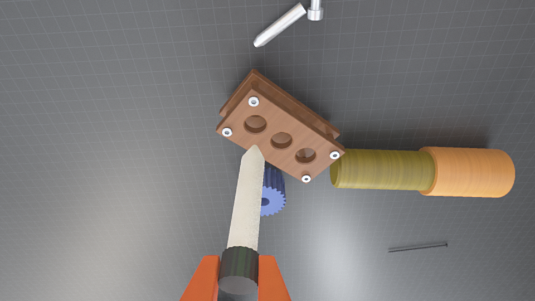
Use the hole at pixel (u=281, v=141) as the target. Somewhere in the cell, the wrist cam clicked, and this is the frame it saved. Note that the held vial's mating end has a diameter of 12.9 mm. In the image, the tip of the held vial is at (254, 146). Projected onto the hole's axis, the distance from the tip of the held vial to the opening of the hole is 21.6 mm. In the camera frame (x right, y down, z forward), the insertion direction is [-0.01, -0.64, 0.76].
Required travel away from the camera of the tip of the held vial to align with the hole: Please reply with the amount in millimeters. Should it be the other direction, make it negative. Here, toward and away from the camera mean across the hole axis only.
+13.6
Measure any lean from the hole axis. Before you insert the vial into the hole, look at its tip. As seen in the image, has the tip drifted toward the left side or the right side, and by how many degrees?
The right side, 4 degrees
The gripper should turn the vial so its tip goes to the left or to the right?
So the tip goes to the left.
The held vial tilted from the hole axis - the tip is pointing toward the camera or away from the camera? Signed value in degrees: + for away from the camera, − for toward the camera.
-2
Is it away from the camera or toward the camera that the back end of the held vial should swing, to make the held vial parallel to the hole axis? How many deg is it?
Toward, 2°
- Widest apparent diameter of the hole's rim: 21 px
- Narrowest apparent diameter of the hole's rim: 17 px
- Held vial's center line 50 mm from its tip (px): (246, 216)
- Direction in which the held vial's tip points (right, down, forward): [0.05, -0.66, 0.75]
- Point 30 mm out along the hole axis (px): (284, 172)
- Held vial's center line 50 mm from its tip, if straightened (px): (252, 214)
